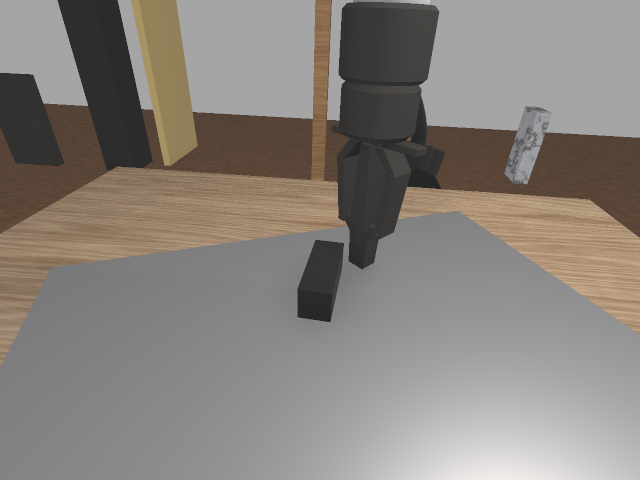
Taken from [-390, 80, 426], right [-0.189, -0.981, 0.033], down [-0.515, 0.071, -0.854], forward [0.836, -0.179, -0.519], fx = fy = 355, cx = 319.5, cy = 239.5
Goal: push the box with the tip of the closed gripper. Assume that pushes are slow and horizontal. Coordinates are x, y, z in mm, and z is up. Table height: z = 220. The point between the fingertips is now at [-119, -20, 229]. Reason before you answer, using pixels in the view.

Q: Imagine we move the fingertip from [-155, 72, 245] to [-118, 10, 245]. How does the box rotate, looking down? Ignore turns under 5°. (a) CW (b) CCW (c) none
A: Center of mass: [322, 277]
Path: [268, 279] to [332, 249]
Looking along the push, its line passes 16 mm left of the center of mass.
Pushing on the left turns it clockwise.
Answer: a
